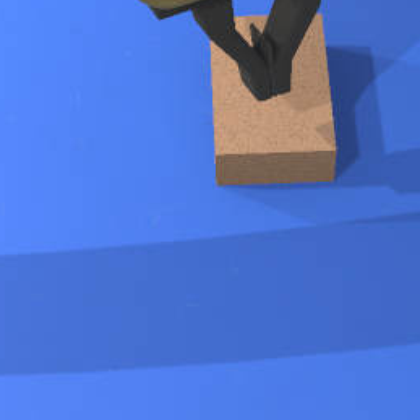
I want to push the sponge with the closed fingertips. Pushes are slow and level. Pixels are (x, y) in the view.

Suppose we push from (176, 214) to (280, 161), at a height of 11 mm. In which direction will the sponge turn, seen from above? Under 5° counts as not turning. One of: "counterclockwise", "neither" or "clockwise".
counterclockwise
